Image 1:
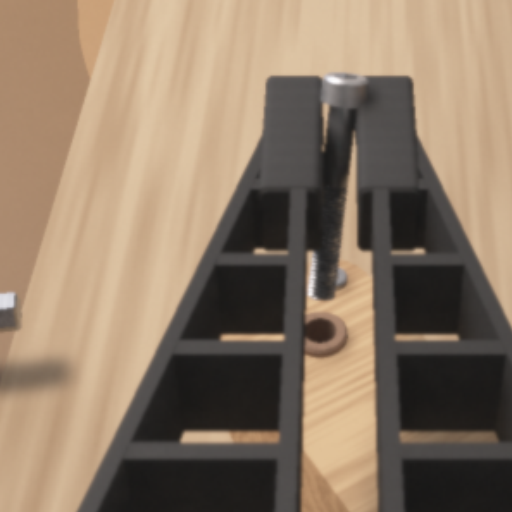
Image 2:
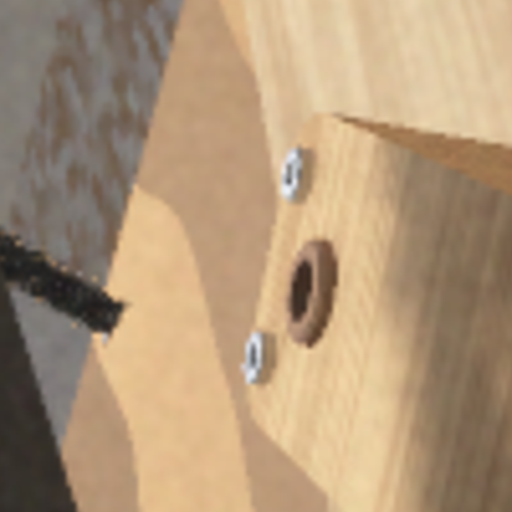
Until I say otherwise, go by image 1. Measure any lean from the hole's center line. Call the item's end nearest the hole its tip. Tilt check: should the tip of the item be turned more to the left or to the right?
right
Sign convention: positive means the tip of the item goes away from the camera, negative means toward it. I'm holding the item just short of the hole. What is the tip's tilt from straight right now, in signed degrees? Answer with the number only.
-25.3
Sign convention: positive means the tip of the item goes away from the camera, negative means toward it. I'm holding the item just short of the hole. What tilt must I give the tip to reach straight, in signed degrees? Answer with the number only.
25.3
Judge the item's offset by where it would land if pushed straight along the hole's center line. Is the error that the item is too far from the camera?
No
